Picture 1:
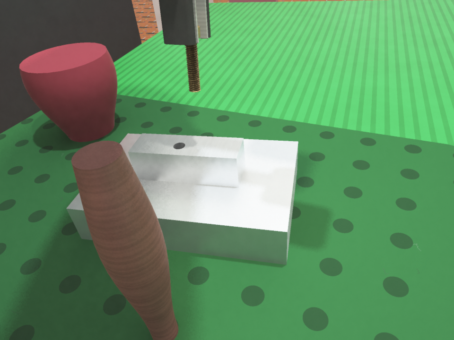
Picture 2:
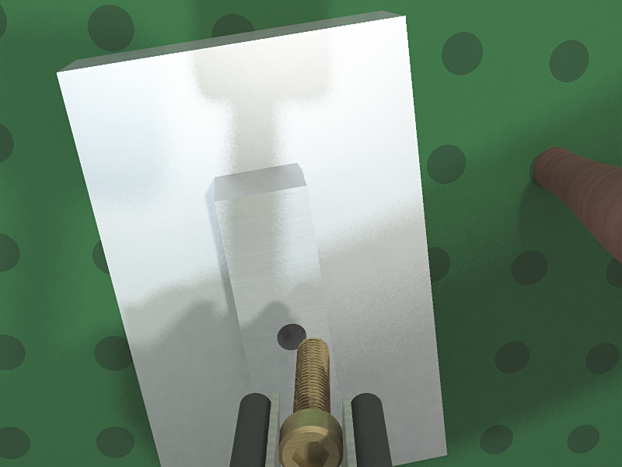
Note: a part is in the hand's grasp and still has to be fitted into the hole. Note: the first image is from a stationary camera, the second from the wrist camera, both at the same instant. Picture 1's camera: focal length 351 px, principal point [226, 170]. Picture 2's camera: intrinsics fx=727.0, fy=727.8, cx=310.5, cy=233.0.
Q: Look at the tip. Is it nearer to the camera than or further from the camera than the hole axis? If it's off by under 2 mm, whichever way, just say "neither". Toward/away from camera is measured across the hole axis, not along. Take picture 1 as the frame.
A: Nearer
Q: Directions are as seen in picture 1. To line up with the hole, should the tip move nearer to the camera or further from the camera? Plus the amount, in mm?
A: 11.7 mm further
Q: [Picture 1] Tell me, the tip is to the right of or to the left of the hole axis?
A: Right
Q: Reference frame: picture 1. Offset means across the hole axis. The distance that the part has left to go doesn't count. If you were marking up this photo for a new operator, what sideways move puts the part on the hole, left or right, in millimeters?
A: Left, 18.1 mm
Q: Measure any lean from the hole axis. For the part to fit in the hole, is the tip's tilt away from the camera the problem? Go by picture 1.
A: No
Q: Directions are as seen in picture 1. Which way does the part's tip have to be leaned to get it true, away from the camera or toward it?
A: Away
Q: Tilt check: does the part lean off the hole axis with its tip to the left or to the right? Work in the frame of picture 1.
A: Left
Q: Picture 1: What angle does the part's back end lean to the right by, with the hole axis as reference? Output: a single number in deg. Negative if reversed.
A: 4
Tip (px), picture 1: [194, 90]
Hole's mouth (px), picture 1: [179, 145]
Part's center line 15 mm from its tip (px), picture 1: [193, 68]
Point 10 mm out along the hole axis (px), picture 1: [176, 134]
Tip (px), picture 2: [313, 351]
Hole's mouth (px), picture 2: [291, 337]
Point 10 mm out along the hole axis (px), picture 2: [295, 352]
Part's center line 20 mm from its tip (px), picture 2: [312, 396]
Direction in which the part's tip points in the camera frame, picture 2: [0.01, -0.33, 0.94]
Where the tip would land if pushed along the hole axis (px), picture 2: [293, 273]
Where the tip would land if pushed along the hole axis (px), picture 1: [204, 150]
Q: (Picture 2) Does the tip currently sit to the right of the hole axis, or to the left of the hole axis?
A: Right
